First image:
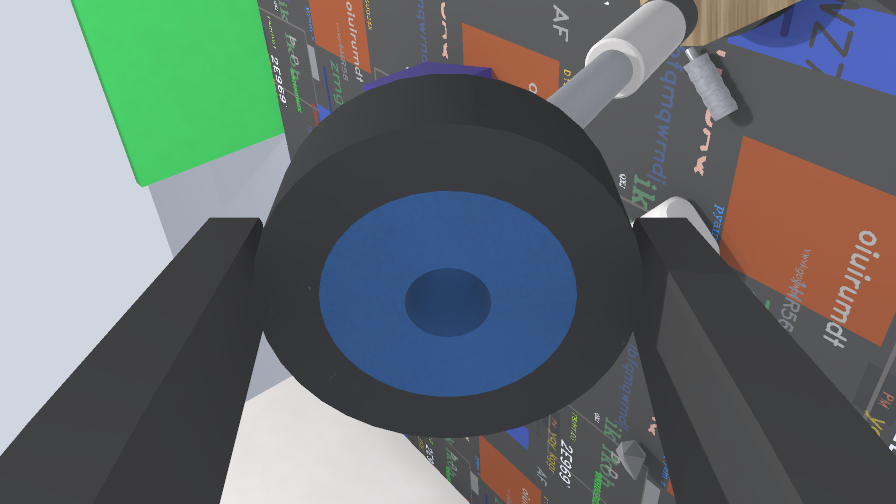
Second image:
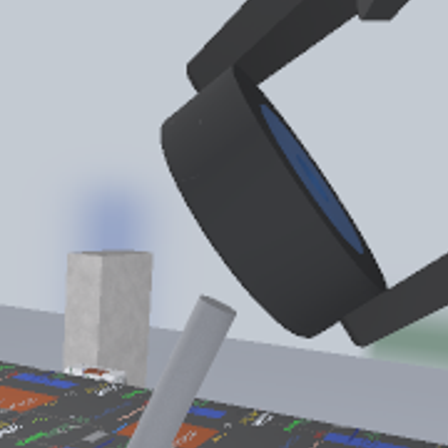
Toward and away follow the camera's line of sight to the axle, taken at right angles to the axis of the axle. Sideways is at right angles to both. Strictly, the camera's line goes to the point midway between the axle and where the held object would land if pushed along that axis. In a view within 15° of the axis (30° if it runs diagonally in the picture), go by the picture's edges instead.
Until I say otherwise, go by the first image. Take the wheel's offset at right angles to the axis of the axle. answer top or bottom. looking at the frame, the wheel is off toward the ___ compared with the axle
bottom
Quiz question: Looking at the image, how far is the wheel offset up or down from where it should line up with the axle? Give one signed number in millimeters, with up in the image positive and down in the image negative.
-1.4 mm
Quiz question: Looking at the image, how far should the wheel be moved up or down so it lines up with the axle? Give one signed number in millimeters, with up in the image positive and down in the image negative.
+1.4 mm
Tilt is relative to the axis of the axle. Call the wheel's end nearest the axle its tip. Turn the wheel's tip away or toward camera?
toward
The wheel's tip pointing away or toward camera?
away
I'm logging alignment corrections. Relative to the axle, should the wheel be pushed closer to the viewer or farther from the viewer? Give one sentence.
It should be pushed closer to the viewer.
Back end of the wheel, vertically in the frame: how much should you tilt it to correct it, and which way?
23°, up
